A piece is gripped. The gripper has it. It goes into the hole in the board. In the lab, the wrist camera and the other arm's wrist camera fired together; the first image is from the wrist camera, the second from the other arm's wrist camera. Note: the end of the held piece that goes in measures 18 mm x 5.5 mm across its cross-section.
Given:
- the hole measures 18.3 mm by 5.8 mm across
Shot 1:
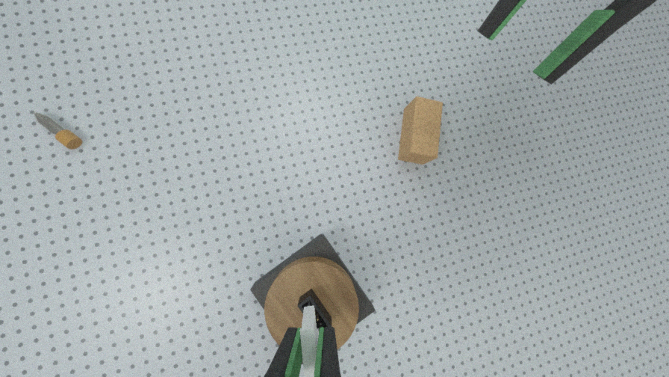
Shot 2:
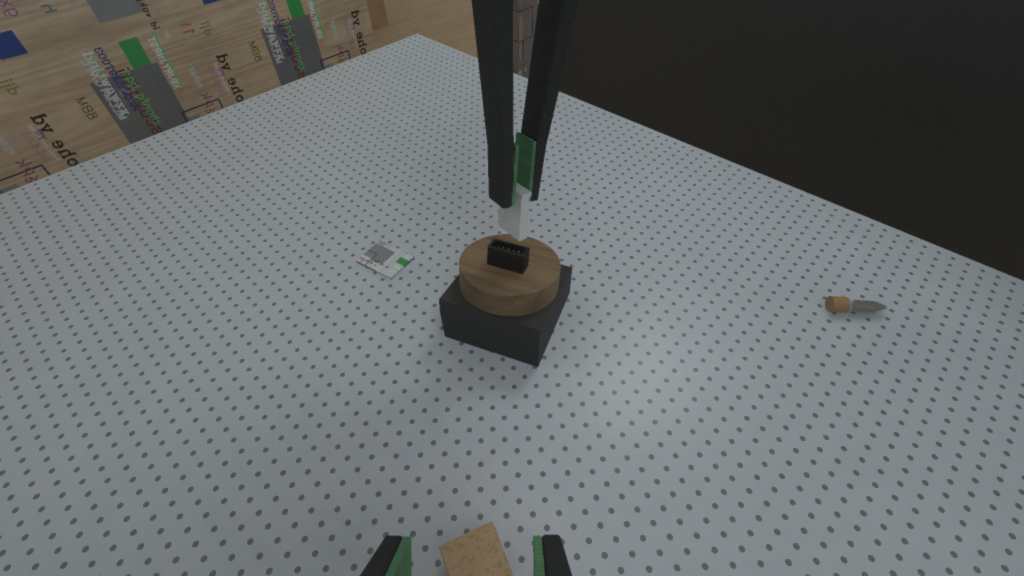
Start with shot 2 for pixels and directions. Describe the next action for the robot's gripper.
Swing the piece's rear end 3° away from the camera, pivoting on its tip. Twist it 29° counterclockwise, as seen from its rear end. Shift the piece 1.7 mm left. Then guide it straight in.
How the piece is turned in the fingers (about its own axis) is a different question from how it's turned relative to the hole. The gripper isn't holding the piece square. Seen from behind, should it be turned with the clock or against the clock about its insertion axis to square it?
It should be turned with the clock.
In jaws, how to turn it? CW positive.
+6°
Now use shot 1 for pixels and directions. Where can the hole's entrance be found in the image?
x=314, y=316
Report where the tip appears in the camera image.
x=310, y=323
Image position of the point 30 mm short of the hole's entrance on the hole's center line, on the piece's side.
x=311, y=346
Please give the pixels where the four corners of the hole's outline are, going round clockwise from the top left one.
x=301, y=306, x=309, y=300, x=328, y=326, x=319, y=333
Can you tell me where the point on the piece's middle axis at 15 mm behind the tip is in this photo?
x=310, y=337
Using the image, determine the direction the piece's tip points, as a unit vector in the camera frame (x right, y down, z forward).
[-0.07, 0.06, 1.00]
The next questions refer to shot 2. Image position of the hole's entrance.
x=508, y=246
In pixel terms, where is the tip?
x=512, y=231
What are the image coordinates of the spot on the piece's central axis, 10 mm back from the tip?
x=513, y=216
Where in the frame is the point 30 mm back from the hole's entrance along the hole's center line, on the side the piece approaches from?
x=510, y=198
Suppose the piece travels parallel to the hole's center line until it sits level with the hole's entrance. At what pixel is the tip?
x=511, y=246
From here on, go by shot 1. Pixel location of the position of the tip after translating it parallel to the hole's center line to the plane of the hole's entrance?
x=311, y=315
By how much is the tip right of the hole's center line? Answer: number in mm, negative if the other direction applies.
-1.7
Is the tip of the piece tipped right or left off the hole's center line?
Left
